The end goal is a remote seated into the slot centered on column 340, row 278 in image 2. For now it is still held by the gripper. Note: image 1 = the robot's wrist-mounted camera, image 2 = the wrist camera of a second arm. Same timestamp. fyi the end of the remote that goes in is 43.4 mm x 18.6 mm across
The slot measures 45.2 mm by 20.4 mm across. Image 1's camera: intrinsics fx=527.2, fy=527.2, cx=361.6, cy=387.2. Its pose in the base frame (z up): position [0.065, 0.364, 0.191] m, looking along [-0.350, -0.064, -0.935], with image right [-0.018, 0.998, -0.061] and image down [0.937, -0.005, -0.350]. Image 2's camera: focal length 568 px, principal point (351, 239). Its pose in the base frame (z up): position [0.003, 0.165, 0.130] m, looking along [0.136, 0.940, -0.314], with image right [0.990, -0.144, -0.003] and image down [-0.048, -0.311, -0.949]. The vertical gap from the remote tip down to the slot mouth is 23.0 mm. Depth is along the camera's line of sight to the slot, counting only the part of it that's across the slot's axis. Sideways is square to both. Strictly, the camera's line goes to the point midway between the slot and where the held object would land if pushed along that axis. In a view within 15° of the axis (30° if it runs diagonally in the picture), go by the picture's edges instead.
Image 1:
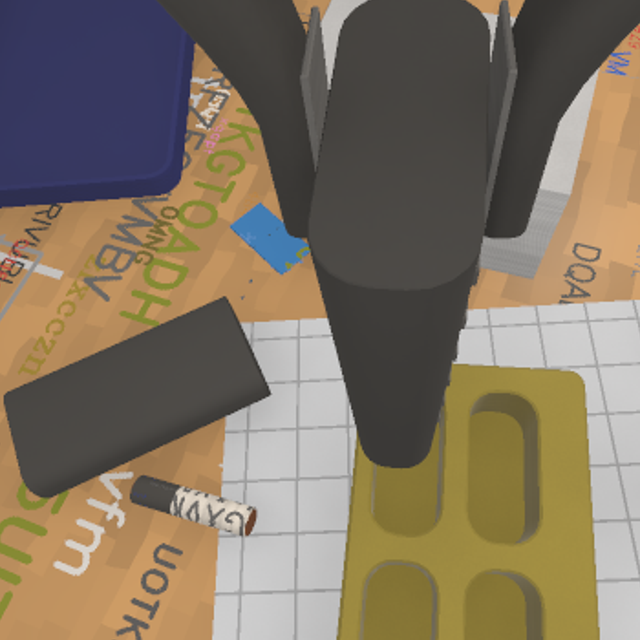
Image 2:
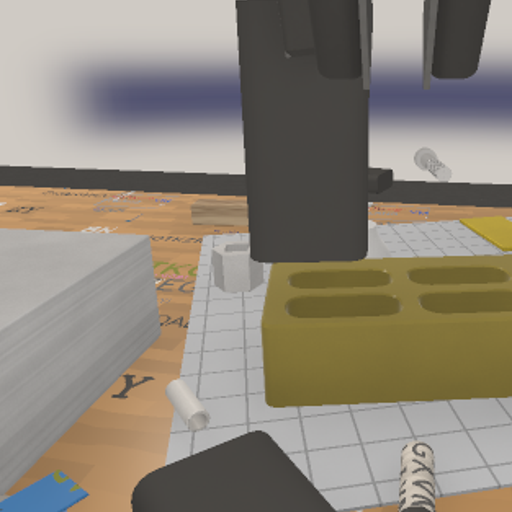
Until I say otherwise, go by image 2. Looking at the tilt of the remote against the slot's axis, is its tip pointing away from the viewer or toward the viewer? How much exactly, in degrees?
0.0 degrees

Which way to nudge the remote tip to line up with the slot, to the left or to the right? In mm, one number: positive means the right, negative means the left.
12.4

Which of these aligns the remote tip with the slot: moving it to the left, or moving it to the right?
right

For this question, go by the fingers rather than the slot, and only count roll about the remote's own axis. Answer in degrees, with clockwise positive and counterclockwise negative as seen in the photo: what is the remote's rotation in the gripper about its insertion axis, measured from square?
+3.4°

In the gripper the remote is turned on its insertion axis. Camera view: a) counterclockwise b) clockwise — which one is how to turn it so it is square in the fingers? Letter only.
a

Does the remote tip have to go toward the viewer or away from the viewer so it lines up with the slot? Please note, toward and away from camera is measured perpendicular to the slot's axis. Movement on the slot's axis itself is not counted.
away

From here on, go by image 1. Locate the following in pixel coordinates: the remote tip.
(400, 388)

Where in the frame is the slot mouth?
(503, 463)

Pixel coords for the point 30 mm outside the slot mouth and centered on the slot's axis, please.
(527, 437)

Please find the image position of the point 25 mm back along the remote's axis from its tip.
(400, 350)

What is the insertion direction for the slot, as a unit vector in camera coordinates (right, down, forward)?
[0.06, 0.35, 0.93]

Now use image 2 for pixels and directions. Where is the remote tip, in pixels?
(309, 253)

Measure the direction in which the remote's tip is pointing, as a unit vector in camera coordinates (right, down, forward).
[0.00, 0.95, 0.31]

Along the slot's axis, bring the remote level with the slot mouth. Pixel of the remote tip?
(310, 309)

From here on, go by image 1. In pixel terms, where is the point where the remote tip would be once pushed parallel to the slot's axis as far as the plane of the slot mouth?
(399, 414)
